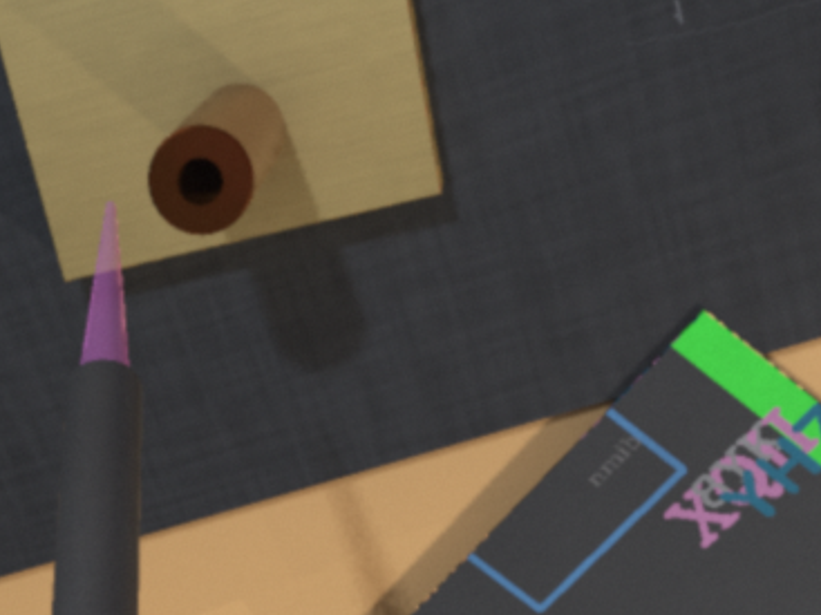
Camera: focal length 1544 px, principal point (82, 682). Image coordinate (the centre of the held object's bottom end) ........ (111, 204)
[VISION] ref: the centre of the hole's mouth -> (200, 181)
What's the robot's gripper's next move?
Tilt the held object's back end 10° left and 22° up in the image, pivoting on its tip. Move the held object 6.8 mm right and 2.2 mm down in the image. Then push it straight in.
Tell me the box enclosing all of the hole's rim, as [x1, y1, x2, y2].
[177, 157, 223, 205]
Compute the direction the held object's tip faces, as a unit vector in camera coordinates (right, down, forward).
[0.03, -0.78, 0.62]
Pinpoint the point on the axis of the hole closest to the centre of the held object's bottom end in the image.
(165, 225)
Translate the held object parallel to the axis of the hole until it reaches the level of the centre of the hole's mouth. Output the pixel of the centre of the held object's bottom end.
(151, 162)
